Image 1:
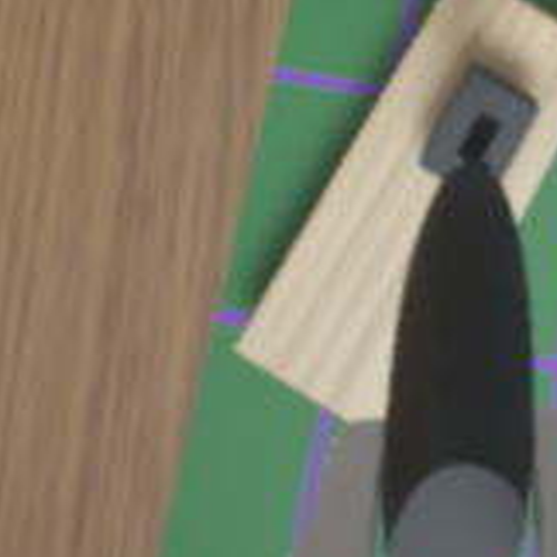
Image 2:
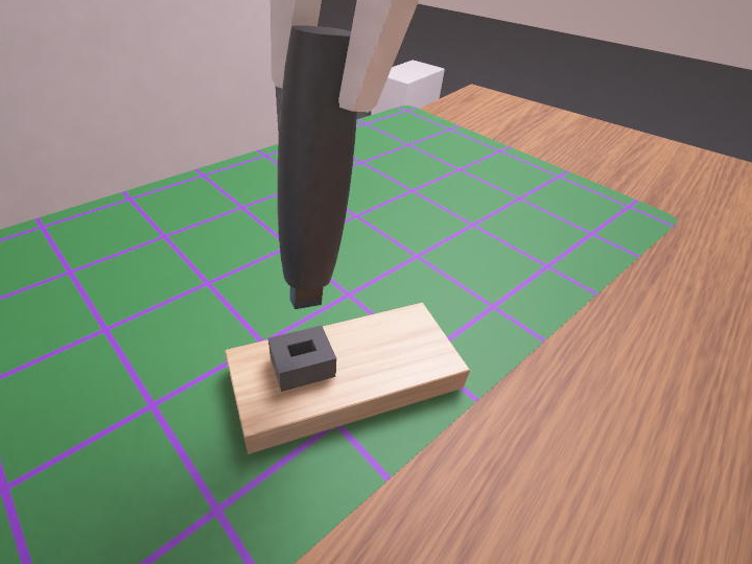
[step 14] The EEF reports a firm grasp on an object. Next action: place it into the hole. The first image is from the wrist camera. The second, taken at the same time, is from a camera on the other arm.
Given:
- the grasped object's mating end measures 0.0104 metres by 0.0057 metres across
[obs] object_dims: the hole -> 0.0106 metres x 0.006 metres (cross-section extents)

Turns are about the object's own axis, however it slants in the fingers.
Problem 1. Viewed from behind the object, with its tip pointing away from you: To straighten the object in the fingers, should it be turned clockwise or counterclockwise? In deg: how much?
28° counterclockwise
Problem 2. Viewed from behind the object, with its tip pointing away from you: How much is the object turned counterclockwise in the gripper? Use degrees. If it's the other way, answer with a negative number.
-28
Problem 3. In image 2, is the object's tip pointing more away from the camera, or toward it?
away
